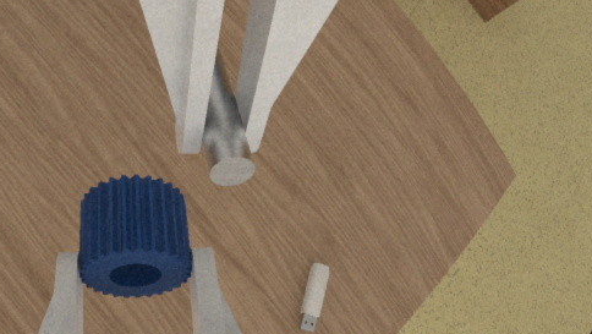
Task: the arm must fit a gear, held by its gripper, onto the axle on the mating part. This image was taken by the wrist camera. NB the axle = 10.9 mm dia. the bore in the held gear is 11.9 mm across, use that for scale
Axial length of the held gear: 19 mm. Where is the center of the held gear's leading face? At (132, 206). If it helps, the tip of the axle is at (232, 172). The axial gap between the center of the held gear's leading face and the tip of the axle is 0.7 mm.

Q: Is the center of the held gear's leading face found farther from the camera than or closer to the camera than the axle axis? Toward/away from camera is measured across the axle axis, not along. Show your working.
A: Leading end at (132, 206), axle at (232, 172)
Gap along the axis ≈ 0.7 mm
Pushed straight on, it lands at (132, 203)
Its miss has a component of 16.0 px farther from the camera
Scale that way ≈ 2.43 px/mm
Offset = 16.0 / 2.43 = 6.6 mm
=> farther
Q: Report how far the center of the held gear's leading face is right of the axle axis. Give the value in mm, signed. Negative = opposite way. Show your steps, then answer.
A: Leading end at (132, 206), axle at (232, 172)
Gap along the axis ≈ 0.7 mm
Pushed straight on, it lands at (132, 203)
Its miss has a component of 103.7 px left
Scale that way ≈ 4.21 px/mm
Offset = 103.7 / 4.21 = 24.6 mm
=> -24.6
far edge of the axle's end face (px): (232, 185)
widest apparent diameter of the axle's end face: 46 px
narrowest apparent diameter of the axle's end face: 27 px
